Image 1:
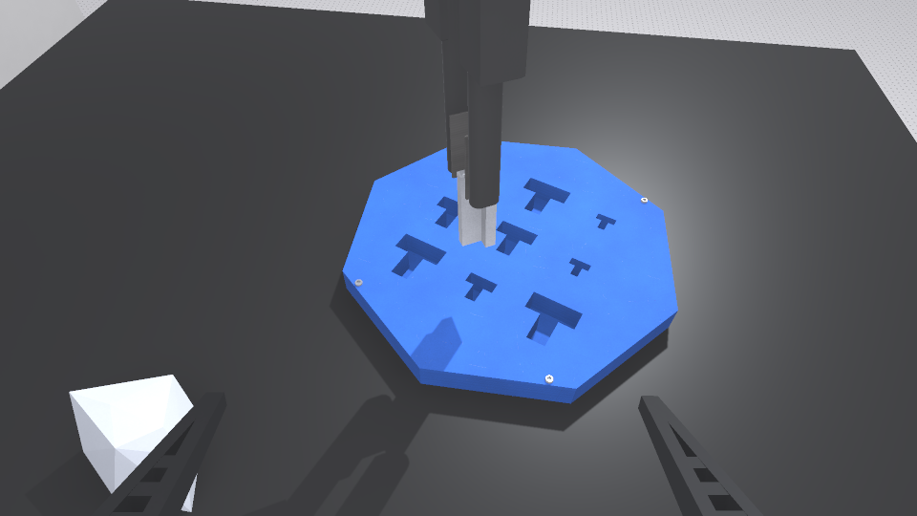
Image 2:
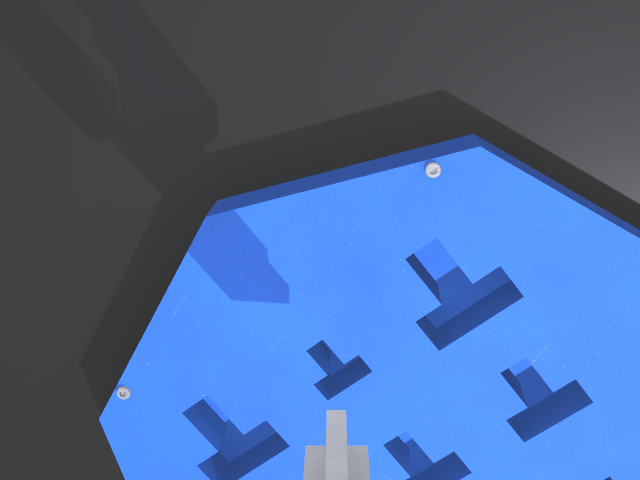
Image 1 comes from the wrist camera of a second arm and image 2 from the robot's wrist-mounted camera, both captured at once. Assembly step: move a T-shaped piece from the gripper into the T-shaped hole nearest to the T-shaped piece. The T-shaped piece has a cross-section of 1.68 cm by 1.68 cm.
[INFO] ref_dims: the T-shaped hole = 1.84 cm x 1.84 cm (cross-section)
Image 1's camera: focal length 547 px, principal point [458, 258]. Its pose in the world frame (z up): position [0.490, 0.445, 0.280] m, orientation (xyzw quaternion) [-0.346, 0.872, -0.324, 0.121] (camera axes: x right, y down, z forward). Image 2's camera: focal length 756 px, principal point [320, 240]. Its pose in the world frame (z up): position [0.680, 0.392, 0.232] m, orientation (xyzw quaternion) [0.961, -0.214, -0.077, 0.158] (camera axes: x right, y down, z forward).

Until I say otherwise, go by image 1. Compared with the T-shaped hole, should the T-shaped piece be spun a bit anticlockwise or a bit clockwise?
anticlockwise

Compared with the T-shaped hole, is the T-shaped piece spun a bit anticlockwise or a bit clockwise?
clockwise

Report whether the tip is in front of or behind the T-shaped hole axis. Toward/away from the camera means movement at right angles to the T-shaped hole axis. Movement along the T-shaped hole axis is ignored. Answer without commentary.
Behind

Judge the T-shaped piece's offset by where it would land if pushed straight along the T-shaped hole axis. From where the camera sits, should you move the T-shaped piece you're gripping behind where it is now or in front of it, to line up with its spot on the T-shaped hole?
In front

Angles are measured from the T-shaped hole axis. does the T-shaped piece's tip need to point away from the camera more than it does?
yes
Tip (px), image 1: [475, 239]
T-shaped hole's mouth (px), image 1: [476, 288]
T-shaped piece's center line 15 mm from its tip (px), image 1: [474, 219]
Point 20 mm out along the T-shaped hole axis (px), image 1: [478, 267]
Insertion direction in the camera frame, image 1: [-0.01, 0.65, 0.76]
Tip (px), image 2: [336, 435]
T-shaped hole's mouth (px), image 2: [332, 365]
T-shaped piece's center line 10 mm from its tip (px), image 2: [336, 457]
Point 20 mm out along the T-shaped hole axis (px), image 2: [327, 399]
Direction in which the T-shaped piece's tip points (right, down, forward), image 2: [0.02, -0.32, 0.95]
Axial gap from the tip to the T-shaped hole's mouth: 40.3 mm
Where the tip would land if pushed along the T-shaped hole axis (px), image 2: [344, 362]
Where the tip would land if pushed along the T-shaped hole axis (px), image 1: [472, 284]

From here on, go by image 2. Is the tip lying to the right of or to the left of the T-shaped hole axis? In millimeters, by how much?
3.6 mm right

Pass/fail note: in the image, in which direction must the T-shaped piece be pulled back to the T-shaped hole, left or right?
Left

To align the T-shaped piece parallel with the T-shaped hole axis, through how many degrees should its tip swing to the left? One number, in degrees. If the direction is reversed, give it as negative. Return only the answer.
-3
